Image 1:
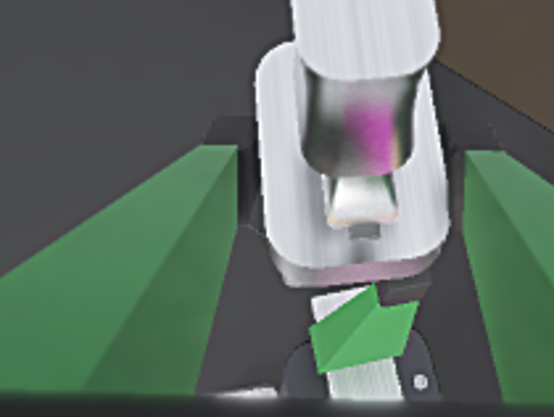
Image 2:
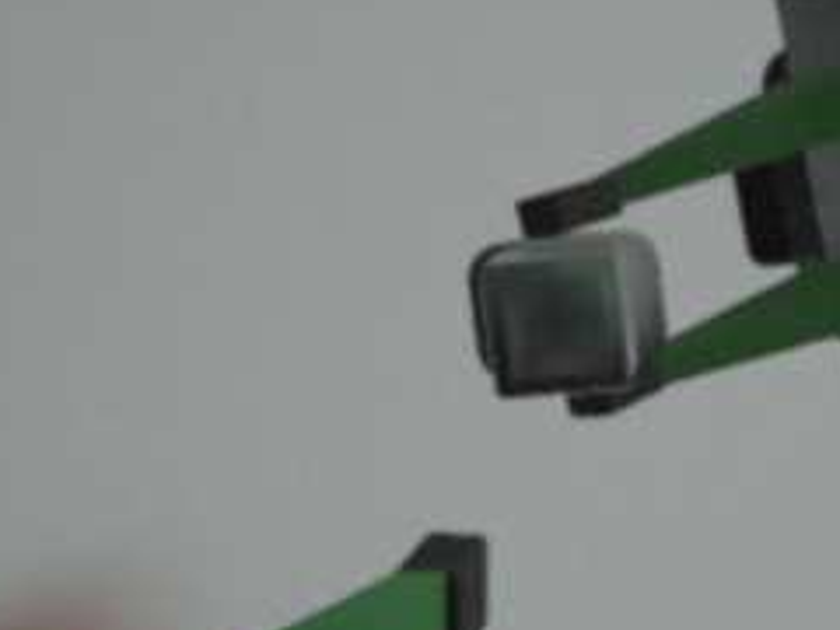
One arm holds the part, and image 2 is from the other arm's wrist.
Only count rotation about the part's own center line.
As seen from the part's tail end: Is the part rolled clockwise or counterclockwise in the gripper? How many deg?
8 deg counterclockwise
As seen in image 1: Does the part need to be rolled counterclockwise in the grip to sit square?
no
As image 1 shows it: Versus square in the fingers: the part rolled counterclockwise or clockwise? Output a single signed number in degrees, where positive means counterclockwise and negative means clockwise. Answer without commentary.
8
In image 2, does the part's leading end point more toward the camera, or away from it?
toward
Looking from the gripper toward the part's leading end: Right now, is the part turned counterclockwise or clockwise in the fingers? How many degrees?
8 deg counterclockwise
